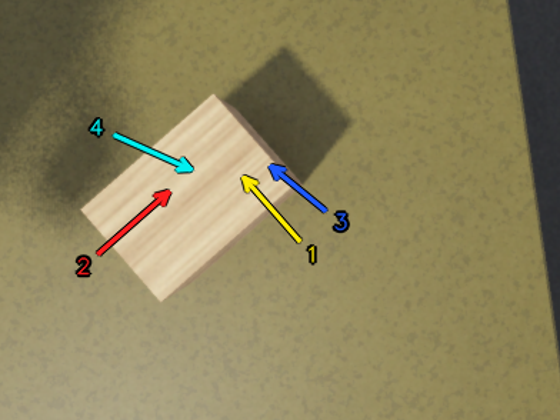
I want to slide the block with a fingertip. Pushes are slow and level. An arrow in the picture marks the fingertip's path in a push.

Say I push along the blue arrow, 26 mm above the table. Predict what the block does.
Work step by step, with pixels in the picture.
The push goes from (324, 210) to (271, 166).
In the picture, it goes mostly left.
The center of mass is at (202, 196).
The push's line passes above the center of mass.
Pushing left, above the center of mass, turns it counterclockwise.
Answer: It slides, and turns counterclockwise by about 15° (seen from above).
